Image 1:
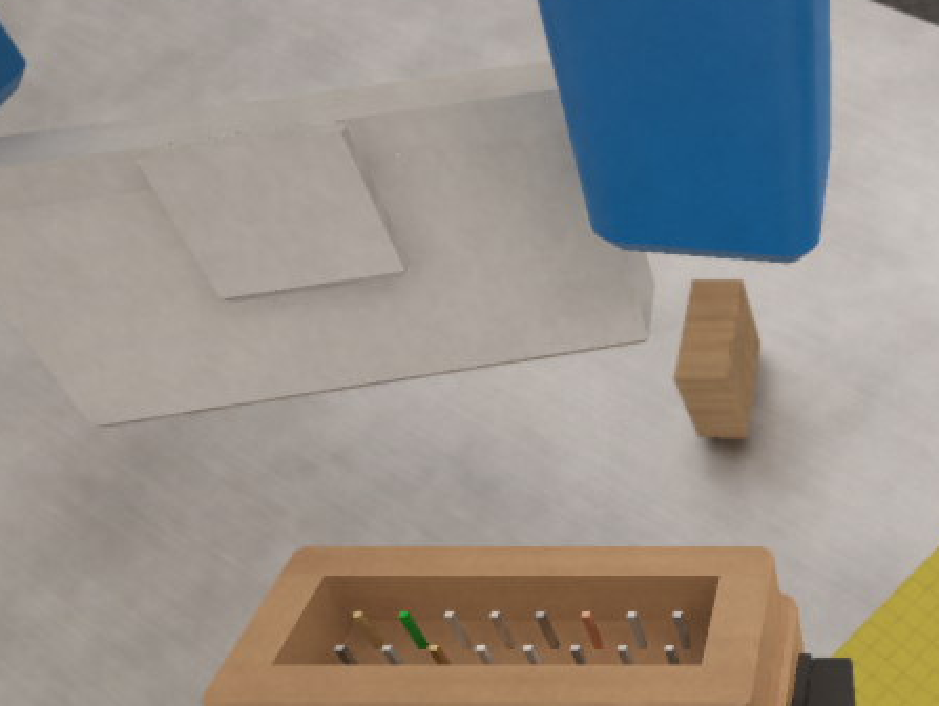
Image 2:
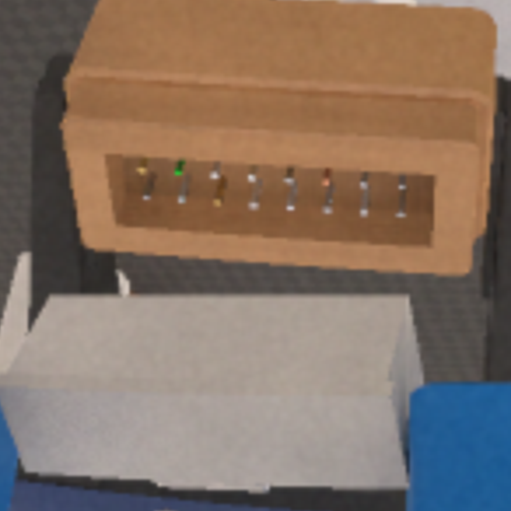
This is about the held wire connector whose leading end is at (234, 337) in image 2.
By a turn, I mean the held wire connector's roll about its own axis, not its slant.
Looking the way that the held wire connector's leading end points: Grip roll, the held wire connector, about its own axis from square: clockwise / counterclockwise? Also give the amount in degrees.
Counterclockwise, 9°

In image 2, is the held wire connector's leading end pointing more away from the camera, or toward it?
Away

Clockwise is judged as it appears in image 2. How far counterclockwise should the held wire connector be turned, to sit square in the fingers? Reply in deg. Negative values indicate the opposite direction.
-9

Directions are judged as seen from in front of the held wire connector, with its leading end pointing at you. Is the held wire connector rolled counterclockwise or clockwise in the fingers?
Clockwise
